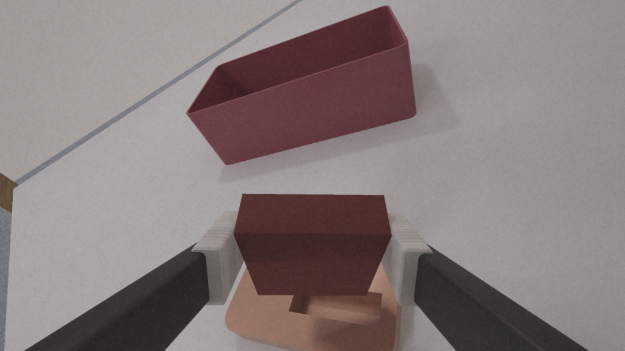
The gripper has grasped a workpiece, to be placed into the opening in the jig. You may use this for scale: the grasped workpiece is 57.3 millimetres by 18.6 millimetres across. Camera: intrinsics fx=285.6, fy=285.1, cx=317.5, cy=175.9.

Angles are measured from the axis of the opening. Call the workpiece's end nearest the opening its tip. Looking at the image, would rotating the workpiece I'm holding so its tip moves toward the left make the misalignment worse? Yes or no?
Yes
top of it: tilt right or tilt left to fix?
left
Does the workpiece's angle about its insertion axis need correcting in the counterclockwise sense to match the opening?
No.
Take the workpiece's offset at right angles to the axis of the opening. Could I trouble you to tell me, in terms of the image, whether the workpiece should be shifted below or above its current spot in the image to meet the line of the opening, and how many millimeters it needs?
Below, 1.1 mm
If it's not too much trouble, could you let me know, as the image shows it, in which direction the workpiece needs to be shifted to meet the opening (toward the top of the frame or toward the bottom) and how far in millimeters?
Toward the bottom of the frame, 1.1 mm
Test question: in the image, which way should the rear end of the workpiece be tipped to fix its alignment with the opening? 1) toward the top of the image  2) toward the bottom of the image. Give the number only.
1
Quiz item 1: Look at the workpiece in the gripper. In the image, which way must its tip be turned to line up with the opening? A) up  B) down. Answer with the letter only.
B
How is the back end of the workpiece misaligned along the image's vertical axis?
Tilted down
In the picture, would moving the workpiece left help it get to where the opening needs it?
No
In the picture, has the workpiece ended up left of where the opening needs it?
Yes
